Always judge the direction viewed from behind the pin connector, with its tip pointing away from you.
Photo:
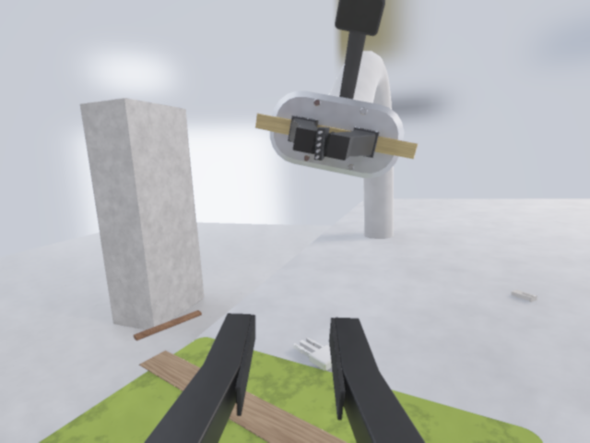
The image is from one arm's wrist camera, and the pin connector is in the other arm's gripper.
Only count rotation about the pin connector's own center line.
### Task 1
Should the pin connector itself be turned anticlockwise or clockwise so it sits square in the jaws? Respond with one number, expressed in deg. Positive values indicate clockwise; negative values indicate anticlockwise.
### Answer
-5
